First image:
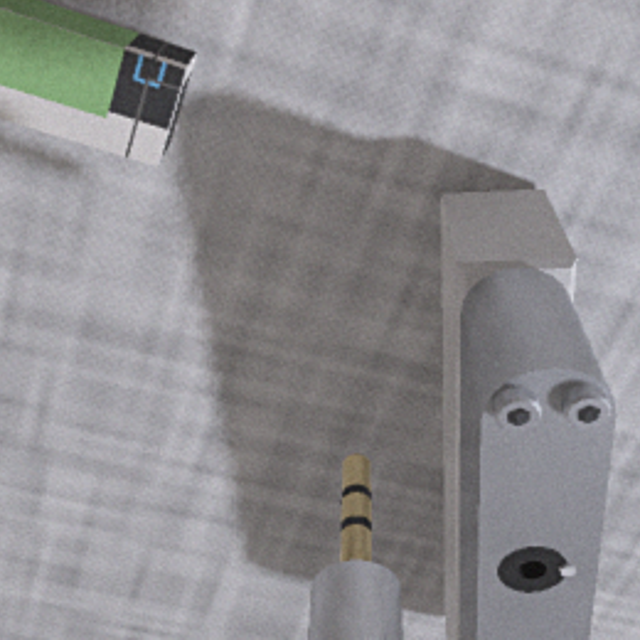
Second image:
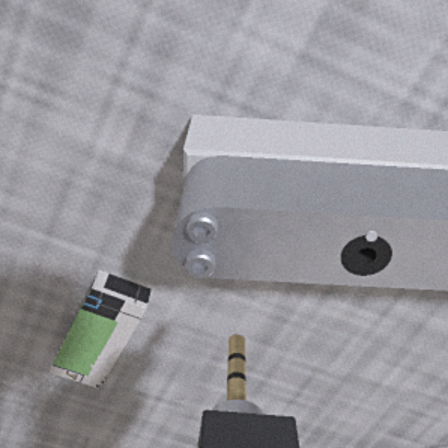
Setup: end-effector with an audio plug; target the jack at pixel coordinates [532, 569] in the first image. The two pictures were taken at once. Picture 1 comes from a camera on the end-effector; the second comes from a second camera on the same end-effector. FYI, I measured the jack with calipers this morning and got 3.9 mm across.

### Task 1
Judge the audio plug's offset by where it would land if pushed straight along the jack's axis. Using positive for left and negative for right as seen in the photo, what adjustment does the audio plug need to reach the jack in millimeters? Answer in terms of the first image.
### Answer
-21.1 mm

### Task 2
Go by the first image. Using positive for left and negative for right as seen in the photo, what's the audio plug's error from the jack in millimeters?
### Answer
+21.1 mm

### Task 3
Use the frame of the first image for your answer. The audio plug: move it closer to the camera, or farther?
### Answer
Farther

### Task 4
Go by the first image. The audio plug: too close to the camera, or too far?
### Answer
Too close
